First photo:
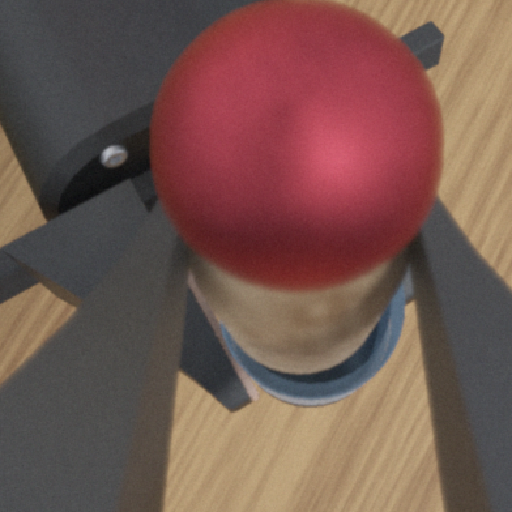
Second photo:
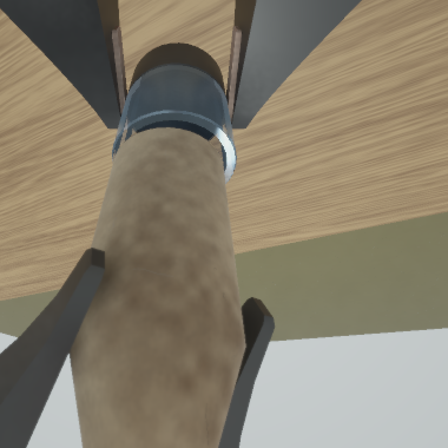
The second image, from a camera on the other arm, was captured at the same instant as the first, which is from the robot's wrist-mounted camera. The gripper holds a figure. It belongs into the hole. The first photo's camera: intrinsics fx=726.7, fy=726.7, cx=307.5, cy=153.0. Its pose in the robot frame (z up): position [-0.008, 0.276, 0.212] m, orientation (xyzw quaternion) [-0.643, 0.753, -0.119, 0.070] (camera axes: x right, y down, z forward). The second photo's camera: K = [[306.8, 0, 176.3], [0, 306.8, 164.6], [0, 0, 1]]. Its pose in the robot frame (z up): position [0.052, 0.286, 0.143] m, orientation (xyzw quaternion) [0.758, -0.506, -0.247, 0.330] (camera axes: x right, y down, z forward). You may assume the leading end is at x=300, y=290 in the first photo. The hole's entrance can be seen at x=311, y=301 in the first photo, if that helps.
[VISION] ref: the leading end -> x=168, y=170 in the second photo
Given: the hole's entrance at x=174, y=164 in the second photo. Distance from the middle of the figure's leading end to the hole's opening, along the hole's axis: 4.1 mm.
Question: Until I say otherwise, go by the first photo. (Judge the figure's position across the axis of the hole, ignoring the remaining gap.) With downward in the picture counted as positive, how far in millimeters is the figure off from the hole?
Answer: -1 mm
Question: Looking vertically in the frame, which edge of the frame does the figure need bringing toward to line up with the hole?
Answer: The bottom edge
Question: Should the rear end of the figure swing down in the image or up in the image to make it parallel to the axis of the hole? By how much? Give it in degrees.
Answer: 0°
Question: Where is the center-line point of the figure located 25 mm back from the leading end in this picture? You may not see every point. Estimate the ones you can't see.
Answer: x=299, y=253
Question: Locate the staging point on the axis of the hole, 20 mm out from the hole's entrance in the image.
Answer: x=313, y=275
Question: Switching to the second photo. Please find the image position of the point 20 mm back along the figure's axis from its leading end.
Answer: x=163, y=248
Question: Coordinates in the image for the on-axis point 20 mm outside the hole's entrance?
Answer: x=170, y=234
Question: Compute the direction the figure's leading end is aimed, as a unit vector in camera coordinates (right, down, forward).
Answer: [0.03, -0.68, 0.73]
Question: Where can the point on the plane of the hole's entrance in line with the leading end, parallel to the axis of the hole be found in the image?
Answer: x=169, y=158
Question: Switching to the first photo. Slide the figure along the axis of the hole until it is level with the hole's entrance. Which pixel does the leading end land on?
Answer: x=300, y=295
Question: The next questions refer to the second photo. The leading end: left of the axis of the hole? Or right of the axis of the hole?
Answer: left
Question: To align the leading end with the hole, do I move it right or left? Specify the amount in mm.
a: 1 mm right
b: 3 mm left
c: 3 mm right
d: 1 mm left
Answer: a
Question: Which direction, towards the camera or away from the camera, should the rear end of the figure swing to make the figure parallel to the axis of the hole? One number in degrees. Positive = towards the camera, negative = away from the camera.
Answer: 0
